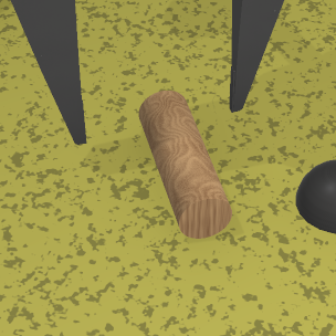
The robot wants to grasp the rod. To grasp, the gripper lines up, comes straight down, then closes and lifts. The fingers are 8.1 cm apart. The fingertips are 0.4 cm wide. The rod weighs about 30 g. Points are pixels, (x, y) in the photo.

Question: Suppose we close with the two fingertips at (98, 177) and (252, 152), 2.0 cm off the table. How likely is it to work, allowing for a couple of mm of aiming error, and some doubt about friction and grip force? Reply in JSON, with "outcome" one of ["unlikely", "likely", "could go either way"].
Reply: {"outcome": "could go either way"}
